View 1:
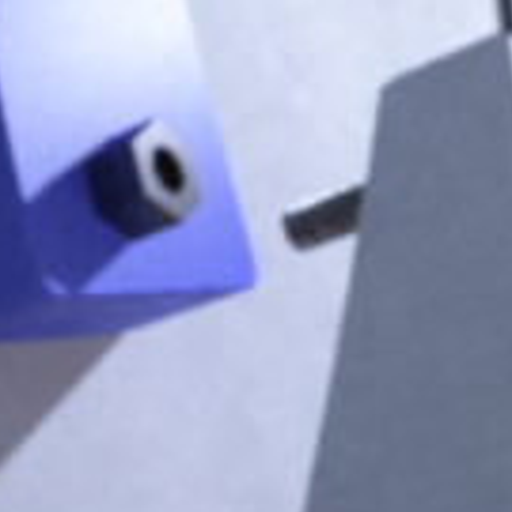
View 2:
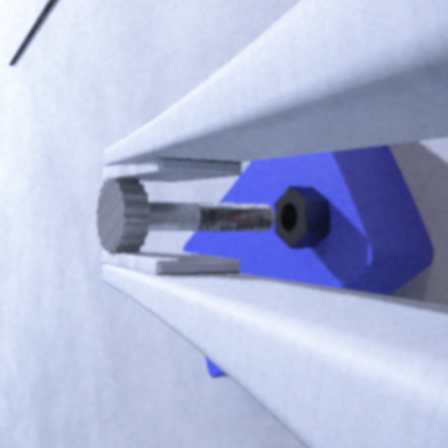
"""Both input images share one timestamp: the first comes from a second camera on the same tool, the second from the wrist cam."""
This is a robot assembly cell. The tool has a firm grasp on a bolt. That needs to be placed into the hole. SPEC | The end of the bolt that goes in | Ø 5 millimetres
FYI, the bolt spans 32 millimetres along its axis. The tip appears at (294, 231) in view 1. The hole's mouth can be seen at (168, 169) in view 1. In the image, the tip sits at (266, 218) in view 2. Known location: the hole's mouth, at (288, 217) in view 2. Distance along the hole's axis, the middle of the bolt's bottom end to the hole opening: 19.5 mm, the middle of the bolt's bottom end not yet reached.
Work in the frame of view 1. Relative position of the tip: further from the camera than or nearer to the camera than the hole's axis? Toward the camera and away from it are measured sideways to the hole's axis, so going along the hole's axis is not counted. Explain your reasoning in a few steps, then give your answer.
View 1: tip at (294, 231), hole at (168, 169)
View 2: tip at (266, 218), hole at (288, 217)
Let g be the gap along the axis, d the offset away from view 1's camera, and s the offset downward in view 1
s ≈ 11.5 mm
In view 1 it looks 9.3 mm out along the axis: 0.83 g + 0.55 d - 0.02 s = 9.3
In view 2 it looks 0.2 mm across the axis (down is positive): -0.7 d - 0.72 s = 0.2
Solving: g = 19.5 mm, d = -12.1 mm
Final answer: nearer
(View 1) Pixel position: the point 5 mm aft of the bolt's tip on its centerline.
(334, 216)
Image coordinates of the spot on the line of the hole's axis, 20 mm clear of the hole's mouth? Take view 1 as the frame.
(306, 110)
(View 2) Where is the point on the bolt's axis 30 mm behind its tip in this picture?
(119, 215)
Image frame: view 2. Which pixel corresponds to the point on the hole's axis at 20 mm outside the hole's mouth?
(216, 215)
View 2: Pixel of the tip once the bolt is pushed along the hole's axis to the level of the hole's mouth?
(340, 219)
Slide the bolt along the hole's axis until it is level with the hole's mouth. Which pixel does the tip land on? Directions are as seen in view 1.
(150, 285)
